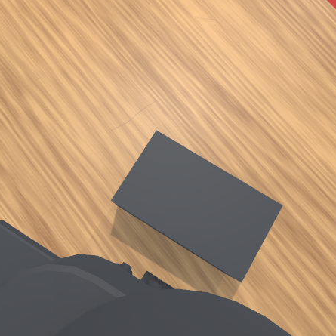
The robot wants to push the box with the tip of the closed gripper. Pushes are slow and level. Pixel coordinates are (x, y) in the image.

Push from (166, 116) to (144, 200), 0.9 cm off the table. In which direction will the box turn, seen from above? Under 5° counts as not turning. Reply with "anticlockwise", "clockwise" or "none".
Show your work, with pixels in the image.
In the image, it goes mostly down.
The center of mass is at (192, 205).
The push's line passes left of the center of mass.
Pushing down, left of the center of mass, turns it counterclockwise.
Answer: anticlockwise
